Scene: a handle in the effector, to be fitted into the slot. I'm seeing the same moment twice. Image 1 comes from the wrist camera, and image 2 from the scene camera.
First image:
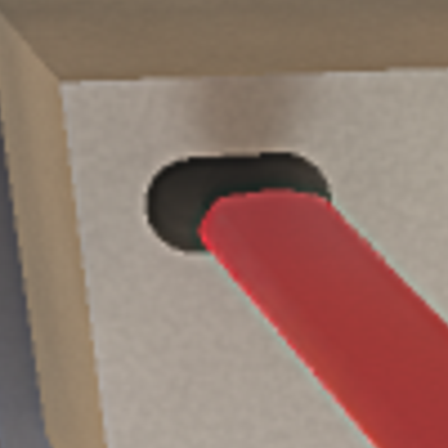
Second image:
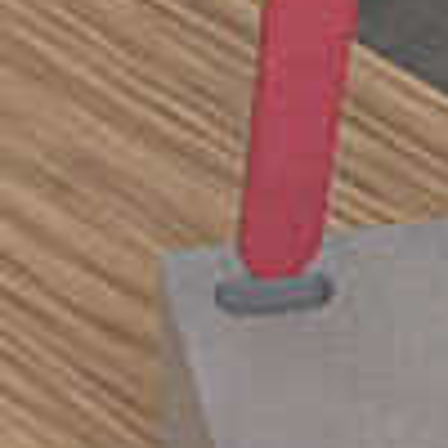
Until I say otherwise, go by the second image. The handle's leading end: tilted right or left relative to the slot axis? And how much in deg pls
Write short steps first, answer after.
Leading end at (275, 272)
30 mm back along its center line: (301, 70)
If it were straight, that would be at (279, 53)
The difference has a component of 22.3 px right
At about 8.91 px/mm, that's 22.3 / 8.91 = 2.5 mm
Its tail end leans asin(2.5 / 30) = 5° that way, so its leading end points left
Answer: left, 5°
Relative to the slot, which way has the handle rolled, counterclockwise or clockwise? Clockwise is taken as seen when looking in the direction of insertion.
counterclockwise
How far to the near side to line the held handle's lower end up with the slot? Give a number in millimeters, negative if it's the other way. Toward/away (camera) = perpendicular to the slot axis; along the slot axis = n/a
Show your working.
The second image: leading end at (275, 272), slot at (273, 292)
The first image: leading end at (251, 206), slot at (240, 203)
Let g be the gap along the axis, d the offset away from the second image's camera, and s the offset to the right in the second image
s ≈ 0.2 mm
In the second image it looks 2.4 mm out along the axis: 0.79 g + 0.61 d = 2.4
In the first image it looks 0.8 mm out along the axis: 0.33 g - 0.6 d + 0.73 s = 0.8
Solving: g = 2.7 mm, d = 0.4 mm
Answer: 0.4
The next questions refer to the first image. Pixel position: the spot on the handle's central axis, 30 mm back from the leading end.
(386, 353)
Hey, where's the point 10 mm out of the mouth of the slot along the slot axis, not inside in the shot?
(271, 235)
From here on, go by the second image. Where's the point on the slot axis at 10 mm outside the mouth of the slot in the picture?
(274, 224)
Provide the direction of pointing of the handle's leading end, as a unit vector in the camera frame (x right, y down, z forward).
[-0.11, 0.55, 0.83]
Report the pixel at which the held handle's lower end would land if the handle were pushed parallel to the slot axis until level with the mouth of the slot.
(275, 290)
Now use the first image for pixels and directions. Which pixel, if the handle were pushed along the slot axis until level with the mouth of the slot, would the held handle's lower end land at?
(243, 198)
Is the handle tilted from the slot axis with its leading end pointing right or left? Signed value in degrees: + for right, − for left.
-3
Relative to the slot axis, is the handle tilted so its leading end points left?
yes
